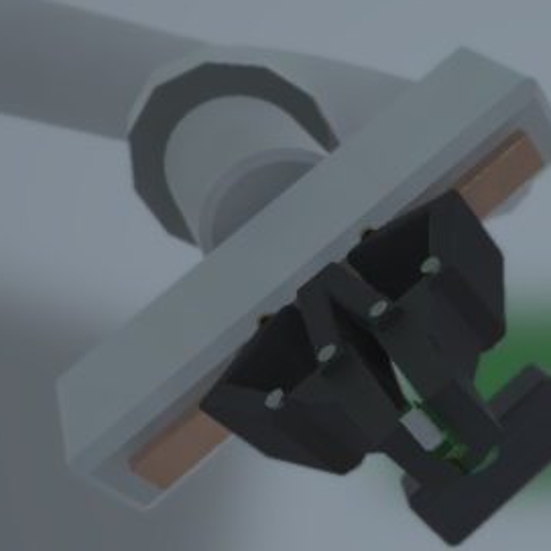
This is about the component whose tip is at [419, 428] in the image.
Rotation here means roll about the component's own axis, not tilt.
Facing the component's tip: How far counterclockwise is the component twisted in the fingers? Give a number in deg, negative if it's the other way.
0
